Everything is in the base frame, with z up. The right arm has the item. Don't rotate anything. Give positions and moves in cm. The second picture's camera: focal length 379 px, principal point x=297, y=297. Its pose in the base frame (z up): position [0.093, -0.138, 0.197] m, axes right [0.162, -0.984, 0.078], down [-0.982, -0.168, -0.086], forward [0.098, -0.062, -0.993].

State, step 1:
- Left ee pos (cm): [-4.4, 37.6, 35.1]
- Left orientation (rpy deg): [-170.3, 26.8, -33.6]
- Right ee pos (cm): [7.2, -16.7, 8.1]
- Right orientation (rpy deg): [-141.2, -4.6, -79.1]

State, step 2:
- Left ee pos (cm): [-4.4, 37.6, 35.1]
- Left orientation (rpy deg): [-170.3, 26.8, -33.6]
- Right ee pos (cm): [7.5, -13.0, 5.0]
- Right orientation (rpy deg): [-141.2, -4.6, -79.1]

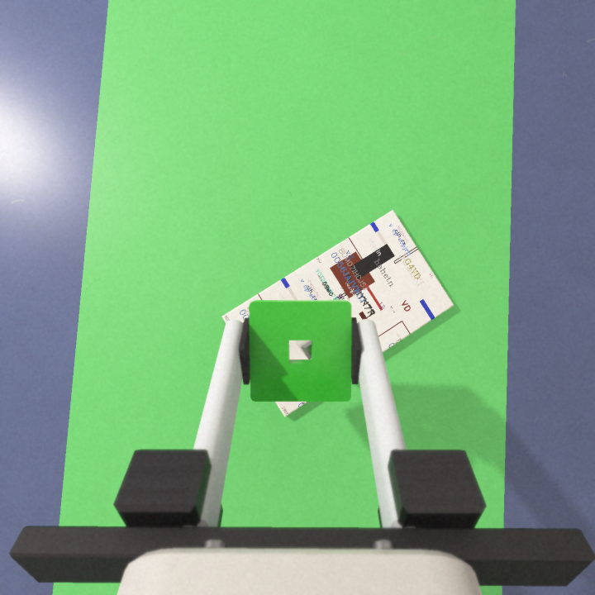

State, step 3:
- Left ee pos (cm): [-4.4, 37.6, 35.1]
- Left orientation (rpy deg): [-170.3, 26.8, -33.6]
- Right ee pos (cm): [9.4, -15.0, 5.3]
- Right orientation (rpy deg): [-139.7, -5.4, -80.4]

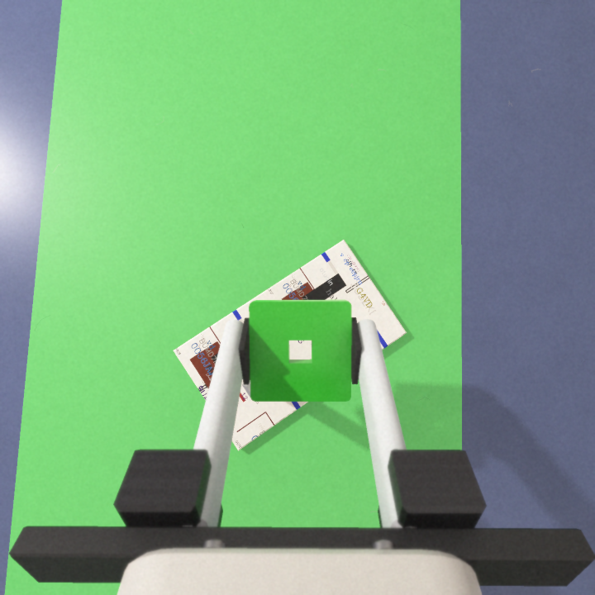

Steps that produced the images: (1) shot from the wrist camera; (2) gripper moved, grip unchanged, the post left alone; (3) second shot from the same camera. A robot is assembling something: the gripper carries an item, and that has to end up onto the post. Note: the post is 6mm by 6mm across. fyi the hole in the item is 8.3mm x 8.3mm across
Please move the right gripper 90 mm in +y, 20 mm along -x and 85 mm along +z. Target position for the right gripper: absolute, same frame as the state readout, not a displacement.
[7.4, -6.0, 13.8]
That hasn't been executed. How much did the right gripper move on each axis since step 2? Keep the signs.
[1.9, -2.0, 0.3]
